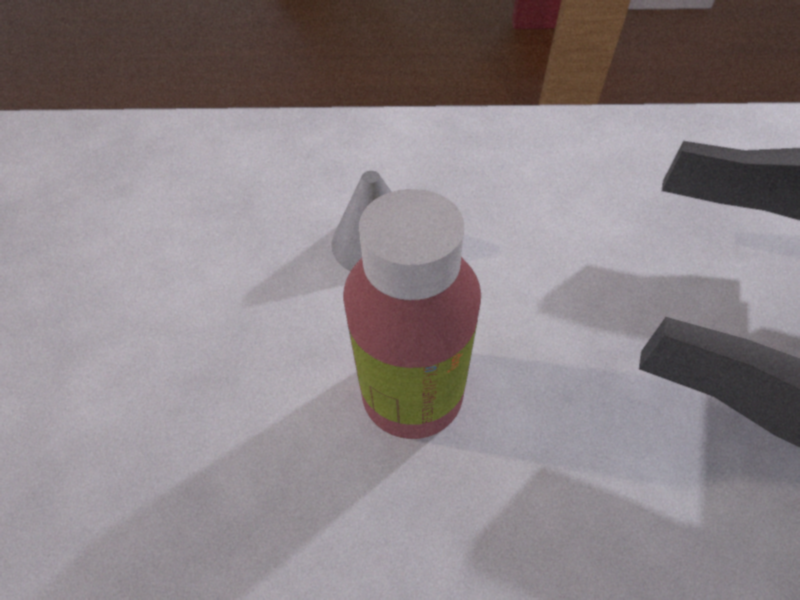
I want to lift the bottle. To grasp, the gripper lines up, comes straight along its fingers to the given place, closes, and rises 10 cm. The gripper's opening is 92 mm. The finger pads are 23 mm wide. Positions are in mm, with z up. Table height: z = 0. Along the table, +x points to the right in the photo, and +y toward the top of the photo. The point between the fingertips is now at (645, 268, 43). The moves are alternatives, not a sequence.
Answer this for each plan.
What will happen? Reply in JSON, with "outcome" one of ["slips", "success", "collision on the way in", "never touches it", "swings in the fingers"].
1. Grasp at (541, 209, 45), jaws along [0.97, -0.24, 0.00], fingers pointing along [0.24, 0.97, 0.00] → {"outcome": "slips"}
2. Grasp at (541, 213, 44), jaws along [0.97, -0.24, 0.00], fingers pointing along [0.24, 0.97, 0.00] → {"outcome": "slips"}
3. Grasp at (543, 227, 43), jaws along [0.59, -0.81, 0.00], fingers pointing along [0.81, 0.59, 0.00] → {"outcome": "success"}
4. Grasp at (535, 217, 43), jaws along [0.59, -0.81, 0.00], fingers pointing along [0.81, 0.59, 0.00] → {"outcome": "slips"}
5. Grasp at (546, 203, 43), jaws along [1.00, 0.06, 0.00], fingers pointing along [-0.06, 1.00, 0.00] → {"outcome": "never touches it"}
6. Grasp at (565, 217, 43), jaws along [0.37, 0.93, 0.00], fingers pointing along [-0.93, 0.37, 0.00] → {"outcome": "never touches it"}
